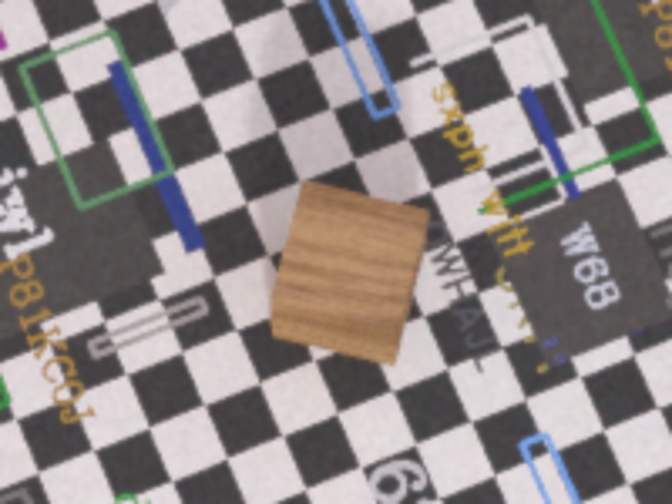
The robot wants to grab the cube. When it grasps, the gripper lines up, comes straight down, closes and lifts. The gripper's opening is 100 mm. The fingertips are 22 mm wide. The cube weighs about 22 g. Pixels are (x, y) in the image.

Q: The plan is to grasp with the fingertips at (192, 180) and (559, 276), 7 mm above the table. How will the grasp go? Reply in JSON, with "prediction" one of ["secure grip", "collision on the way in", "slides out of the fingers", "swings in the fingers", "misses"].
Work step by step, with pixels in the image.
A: Way in: clear.
The fingers overlap it by 26 mm from their tips.
Width at the pads: 33 mm
Once gripped, the pads press on it head-on.
Weight: about 22 g
Center of mass: (349, 274), 14 mm horizontally from the middle of where it's gripped
The pads can hold that.
Answer: {"prediction": "secure grip"}
